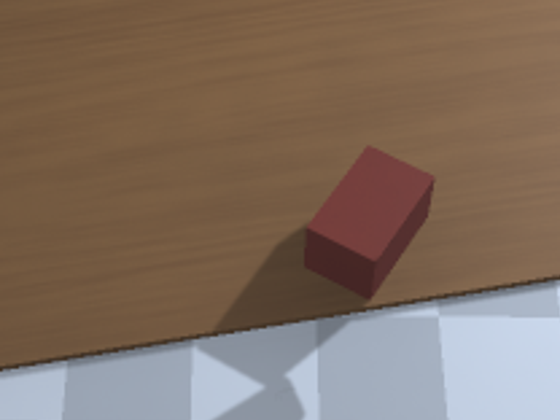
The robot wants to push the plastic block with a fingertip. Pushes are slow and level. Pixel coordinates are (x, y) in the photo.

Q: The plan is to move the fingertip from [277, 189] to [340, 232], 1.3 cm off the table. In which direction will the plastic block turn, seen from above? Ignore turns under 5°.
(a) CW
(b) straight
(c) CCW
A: c
